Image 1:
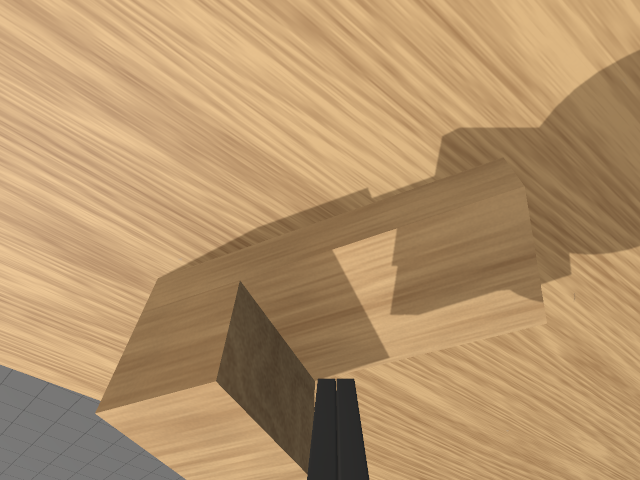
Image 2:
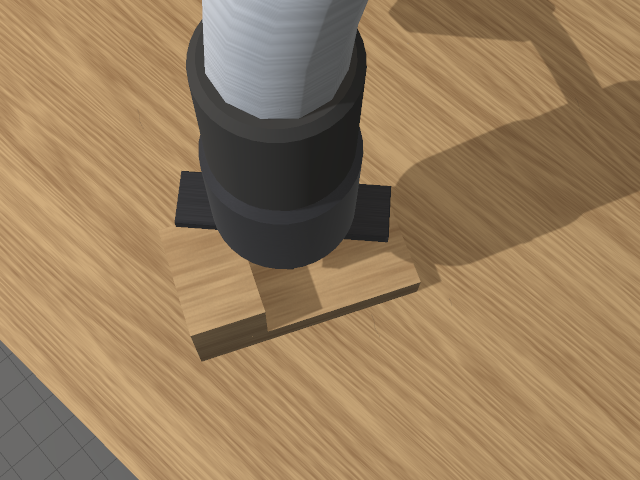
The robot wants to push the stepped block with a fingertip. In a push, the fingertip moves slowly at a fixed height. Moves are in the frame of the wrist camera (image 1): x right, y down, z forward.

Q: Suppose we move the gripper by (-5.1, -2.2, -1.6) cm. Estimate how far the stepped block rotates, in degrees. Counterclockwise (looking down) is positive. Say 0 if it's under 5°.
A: 13

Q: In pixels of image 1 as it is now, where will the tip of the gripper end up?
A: (107, 329)

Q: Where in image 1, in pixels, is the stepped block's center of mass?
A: (299, 335)

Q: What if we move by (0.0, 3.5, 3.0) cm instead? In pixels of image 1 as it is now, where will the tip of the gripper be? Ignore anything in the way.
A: (332, 472)

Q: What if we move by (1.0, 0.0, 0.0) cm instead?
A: (373, 401)
